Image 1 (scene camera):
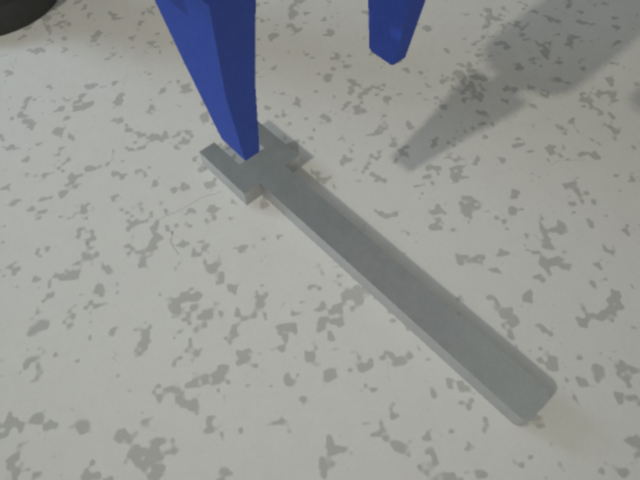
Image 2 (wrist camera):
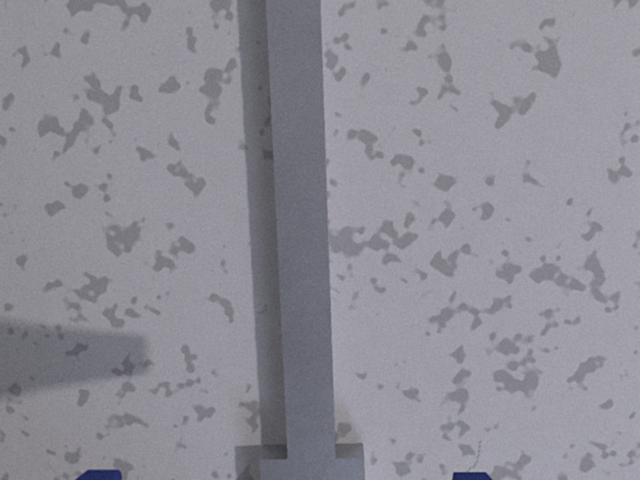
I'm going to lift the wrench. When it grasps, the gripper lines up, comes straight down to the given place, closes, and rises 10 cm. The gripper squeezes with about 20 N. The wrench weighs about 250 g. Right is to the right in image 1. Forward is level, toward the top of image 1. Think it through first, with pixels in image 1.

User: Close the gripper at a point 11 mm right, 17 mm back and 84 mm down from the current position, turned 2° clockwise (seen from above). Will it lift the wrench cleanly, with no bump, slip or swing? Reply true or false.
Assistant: Open fingertips: [292, 301] and [392, 226]
Their height above the table: -3 mm
Way in: a finger hits the table at [285, 291].
Answer: false
